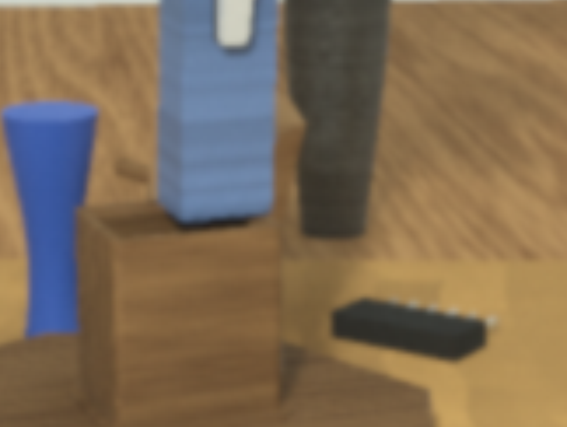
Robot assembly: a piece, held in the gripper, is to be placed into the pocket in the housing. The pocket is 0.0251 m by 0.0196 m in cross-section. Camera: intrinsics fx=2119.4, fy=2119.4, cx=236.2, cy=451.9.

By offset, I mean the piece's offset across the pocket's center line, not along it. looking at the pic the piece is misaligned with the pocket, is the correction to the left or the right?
to the left
